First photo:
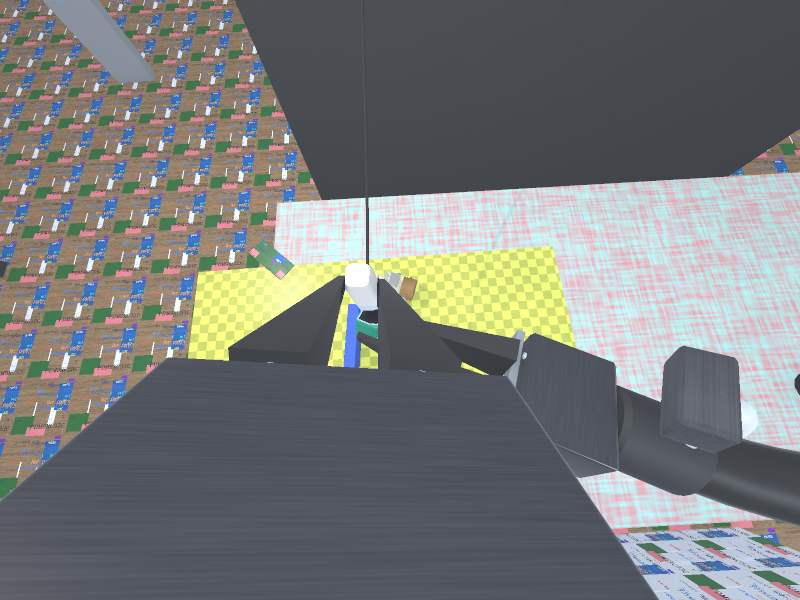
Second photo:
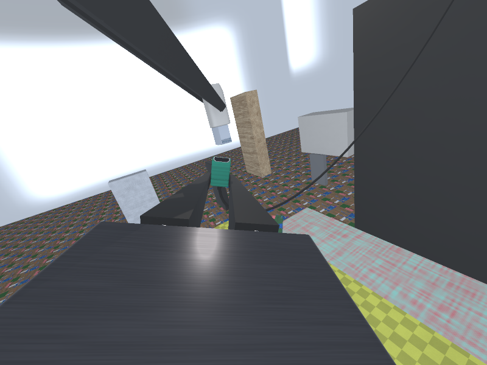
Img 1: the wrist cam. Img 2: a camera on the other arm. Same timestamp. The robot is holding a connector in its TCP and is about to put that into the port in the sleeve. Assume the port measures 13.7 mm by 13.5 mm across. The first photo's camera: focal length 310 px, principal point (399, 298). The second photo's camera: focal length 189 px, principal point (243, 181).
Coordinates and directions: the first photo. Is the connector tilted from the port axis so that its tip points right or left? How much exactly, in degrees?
10.8° right
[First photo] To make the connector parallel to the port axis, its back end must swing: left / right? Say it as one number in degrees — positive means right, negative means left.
10.8
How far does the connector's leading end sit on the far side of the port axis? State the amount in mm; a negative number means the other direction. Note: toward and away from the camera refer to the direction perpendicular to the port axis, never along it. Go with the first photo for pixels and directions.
2
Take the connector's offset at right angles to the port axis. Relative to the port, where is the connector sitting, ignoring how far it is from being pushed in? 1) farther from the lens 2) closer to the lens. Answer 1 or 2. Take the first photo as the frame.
1
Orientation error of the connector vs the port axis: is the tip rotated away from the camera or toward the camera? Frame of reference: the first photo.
Away
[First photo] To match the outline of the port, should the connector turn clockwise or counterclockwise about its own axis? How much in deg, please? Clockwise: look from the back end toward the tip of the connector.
21.7° clockwise
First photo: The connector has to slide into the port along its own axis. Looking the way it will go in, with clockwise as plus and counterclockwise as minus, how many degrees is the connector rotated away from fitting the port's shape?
-21.7°
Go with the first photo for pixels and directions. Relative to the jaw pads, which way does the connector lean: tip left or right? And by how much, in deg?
11.5° right
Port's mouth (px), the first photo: (371, 315)
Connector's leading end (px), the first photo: (371, 301)
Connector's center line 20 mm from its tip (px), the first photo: (366, 291)
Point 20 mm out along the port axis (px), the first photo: (373, 299)
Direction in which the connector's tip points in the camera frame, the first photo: [0.07, 0.31, 0.95]
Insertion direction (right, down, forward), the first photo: [-0.14, 0.56, 0.82]
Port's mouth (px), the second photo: (221, 159)
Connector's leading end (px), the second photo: (224, 143)
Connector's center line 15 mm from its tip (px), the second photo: (220, 126)
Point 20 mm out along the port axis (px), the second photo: (223, 137)
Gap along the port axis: 15 mm
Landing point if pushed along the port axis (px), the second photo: (223, 159)
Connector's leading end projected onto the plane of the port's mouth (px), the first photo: (369, 312)
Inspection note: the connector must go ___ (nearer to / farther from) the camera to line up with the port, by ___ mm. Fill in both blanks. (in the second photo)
Nearer to, 2 mm
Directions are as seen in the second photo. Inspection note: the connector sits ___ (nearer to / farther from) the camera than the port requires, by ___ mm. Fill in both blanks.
Farther from, 2 mm
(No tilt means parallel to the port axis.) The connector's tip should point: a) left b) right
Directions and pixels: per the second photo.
a
